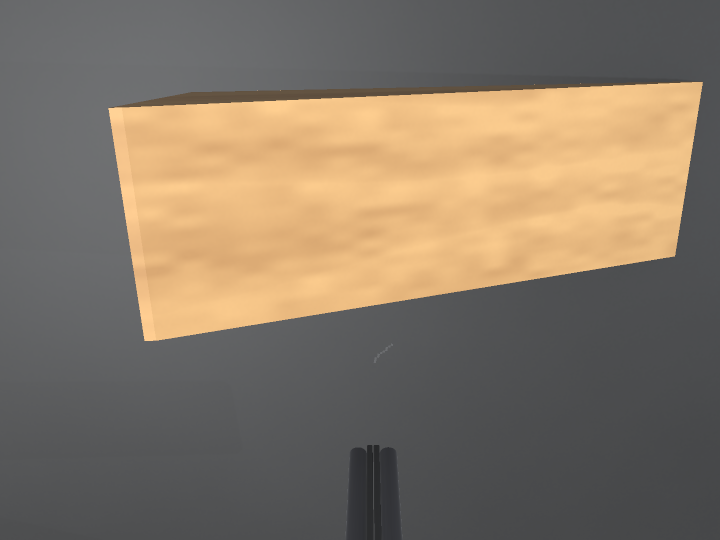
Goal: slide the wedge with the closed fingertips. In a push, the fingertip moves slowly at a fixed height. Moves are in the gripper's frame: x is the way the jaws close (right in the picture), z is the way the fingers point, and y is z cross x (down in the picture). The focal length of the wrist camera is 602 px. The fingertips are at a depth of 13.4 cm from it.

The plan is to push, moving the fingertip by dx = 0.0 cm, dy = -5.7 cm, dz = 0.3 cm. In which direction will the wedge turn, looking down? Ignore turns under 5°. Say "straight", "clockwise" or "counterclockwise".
straight

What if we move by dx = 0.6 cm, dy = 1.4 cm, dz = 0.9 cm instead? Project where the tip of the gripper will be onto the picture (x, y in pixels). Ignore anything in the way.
(397, 503)

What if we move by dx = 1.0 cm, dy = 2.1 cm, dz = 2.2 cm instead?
(410, 489)
